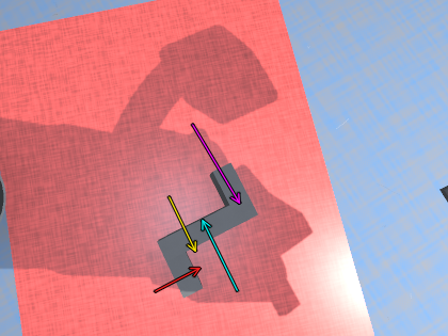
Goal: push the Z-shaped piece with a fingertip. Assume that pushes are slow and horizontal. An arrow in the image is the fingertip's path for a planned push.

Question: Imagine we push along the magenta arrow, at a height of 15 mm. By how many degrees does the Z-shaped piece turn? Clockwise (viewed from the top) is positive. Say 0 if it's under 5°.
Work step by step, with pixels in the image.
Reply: The push goes from (192, 124) to (239, 202).
In the image, it goes mostly down.
The center of mass is at (206, 227).
The push's line passes right of the center of mass.
Pushing down, right of the center of mass, turns it clockwise.
Answer: 37
